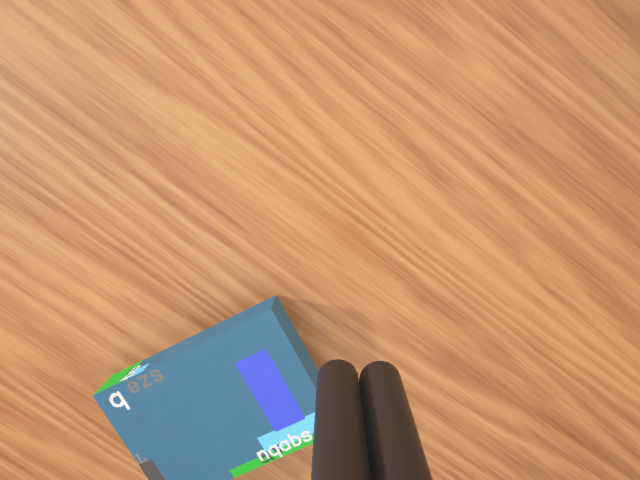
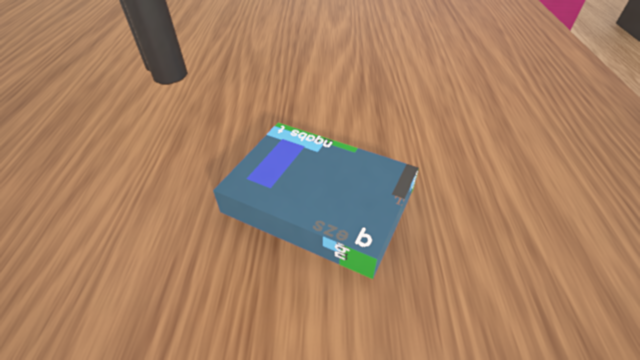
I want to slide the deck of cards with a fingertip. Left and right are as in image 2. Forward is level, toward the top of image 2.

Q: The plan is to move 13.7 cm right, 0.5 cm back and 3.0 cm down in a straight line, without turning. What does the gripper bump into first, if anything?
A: Nothing
